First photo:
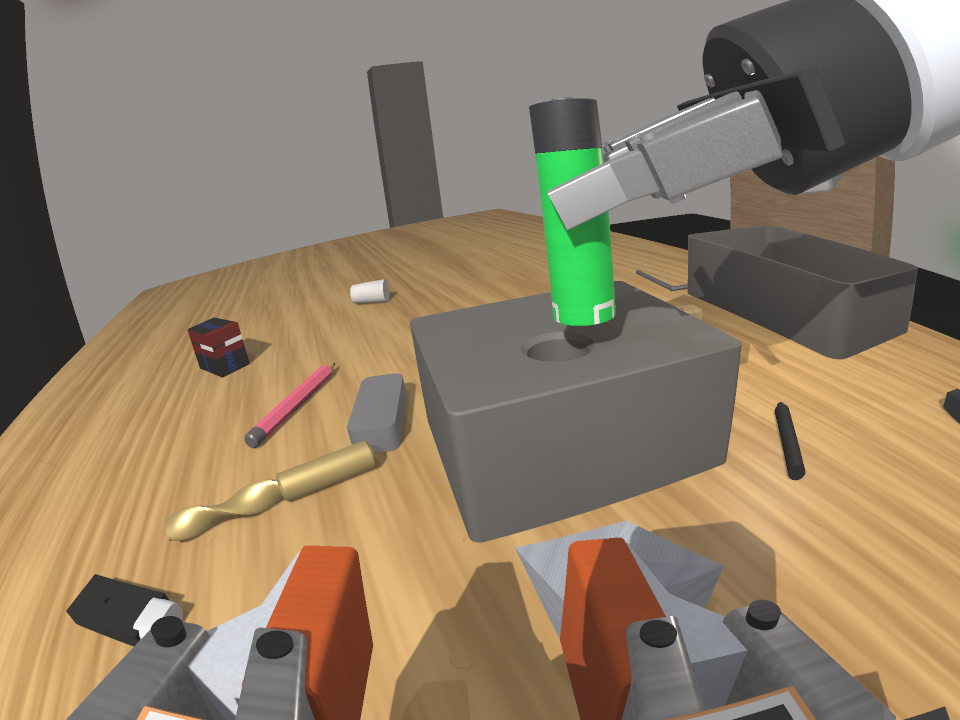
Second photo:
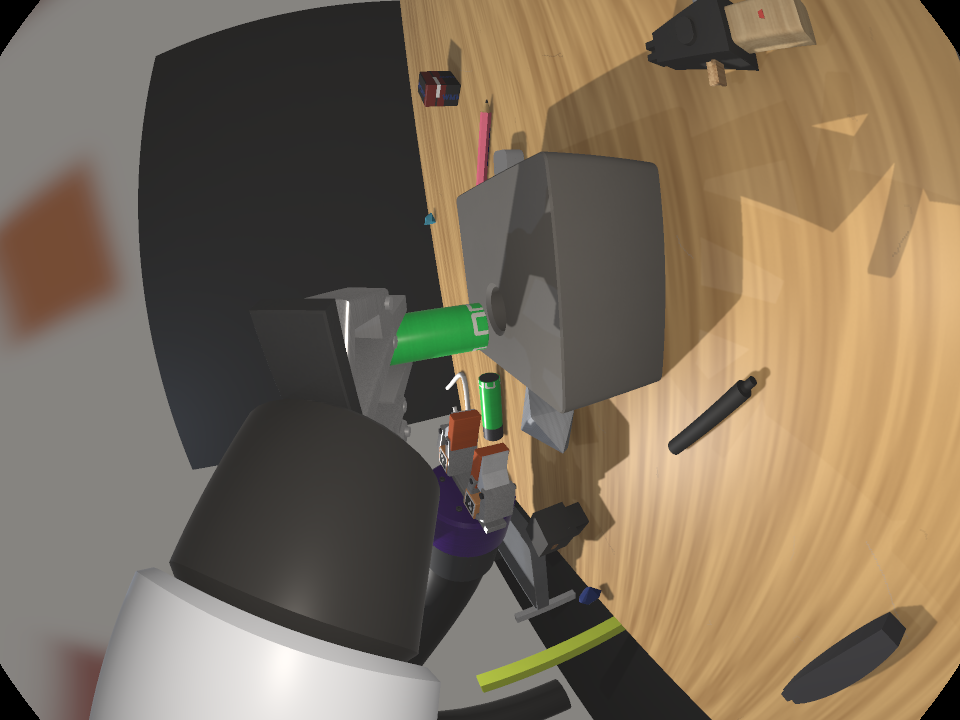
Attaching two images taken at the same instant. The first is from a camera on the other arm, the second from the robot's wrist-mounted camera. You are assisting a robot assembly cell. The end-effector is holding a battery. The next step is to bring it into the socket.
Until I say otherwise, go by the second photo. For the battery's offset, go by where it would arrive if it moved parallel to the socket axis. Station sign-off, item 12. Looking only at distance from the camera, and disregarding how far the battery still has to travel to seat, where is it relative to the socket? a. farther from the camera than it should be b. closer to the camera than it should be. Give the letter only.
b
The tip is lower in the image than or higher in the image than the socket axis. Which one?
Lower
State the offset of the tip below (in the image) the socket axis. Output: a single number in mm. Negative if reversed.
6.1
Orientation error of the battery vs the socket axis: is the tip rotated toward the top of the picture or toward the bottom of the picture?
Down
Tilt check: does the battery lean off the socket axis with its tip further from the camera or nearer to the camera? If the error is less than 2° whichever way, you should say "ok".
ok
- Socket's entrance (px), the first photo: (557, 345)
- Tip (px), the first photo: (584, 316)
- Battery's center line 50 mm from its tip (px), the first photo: (570, 165)
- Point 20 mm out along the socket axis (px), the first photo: (554, 290)
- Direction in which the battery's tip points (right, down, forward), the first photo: [0.14, 0.91, 0.39]
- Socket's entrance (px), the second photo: (495, 309)
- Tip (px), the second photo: (481, 325)
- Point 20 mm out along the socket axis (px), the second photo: (454, 317)
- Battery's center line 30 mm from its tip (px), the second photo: (414, 336)
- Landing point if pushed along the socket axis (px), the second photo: (503, 321)
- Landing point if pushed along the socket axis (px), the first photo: (585, 345)
